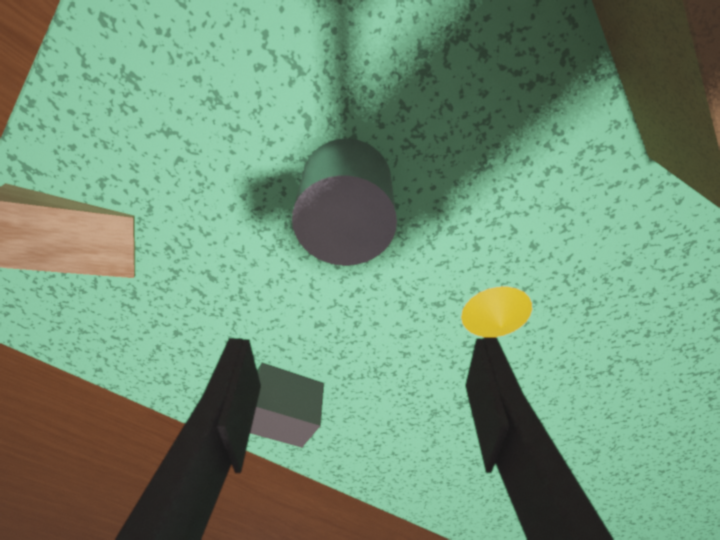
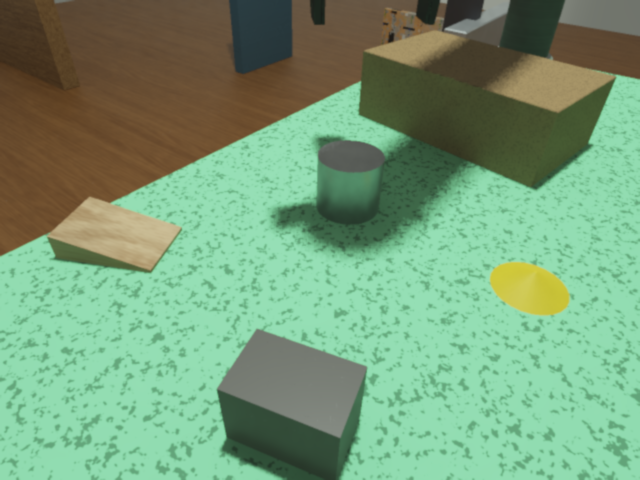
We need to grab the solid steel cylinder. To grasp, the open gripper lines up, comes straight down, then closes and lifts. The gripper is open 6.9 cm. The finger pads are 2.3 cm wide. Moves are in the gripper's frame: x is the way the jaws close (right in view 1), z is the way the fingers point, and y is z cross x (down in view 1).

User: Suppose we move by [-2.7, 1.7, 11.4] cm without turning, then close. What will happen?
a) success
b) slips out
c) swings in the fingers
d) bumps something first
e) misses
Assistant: d
